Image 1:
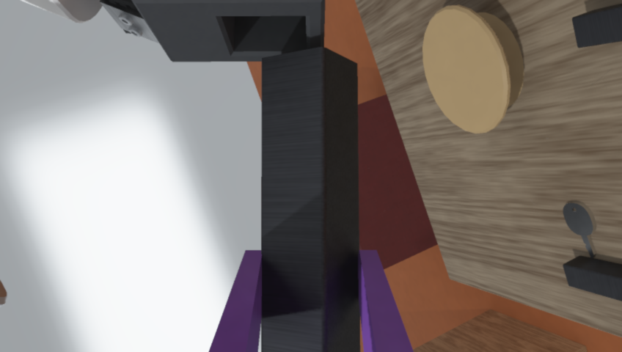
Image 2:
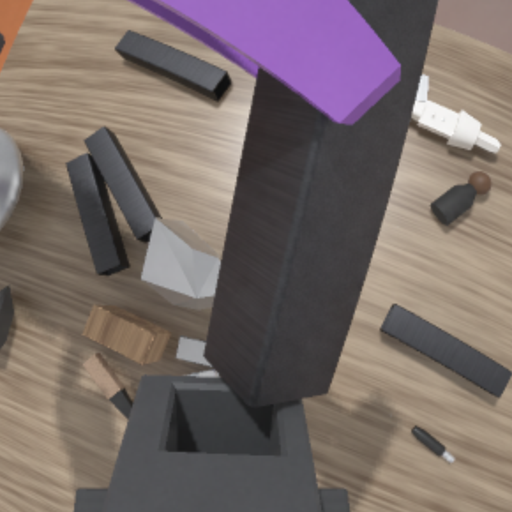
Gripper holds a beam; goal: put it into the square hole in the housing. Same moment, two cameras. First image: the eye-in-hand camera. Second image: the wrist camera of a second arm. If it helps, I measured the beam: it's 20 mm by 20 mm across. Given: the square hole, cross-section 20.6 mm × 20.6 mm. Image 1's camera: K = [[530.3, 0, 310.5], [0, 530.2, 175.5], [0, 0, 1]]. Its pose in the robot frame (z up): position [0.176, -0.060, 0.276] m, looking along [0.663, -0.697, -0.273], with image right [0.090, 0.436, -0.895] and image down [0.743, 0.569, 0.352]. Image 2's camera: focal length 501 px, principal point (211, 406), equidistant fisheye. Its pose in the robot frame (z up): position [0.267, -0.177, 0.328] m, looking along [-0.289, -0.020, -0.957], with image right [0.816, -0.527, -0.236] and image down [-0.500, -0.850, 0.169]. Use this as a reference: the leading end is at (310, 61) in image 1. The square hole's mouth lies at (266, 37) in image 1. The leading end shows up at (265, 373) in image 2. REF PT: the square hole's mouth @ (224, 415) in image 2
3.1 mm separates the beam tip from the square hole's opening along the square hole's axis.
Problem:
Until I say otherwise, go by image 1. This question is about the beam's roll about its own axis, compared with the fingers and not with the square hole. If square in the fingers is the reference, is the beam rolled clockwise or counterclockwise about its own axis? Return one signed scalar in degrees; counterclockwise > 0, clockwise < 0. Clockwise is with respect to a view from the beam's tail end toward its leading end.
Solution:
+32
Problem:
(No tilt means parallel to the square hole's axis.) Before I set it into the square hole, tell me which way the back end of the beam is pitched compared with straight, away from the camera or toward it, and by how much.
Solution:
Away from the camera by 9°
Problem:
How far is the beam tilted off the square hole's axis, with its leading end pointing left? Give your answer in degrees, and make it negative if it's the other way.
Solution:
+1
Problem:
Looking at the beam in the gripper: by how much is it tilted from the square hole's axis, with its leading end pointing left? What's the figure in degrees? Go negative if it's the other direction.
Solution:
+1
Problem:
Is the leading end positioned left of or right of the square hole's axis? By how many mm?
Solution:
right, 11.7 mm
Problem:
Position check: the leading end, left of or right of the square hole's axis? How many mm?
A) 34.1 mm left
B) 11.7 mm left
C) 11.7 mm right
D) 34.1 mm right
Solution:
C
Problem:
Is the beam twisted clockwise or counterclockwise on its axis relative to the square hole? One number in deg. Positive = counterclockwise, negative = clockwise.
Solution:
+31
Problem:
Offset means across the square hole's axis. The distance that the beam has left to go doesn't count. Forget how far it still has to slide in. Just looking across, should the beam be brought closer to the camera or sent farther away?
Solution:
closer
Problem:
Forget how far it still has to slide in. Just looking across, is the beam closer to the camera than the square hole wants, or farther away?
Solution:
farther away
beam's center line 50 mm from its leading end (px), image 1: (311, 244)
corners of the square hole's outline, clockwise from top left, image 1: (220, 18), (305, 17), (307, 54), (233, 54)
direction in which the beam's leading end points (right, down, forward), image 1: [0.00, -1.00, 0.06]
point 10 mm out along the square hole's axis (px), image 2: (226, 370)
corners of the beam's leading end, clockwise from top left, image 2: (200, 353), (277, 345), (330, 393), (250, 408)
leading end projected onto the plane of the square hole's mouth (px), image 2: (264, 385)
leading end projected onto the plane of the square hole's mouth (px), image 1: (310, 50)
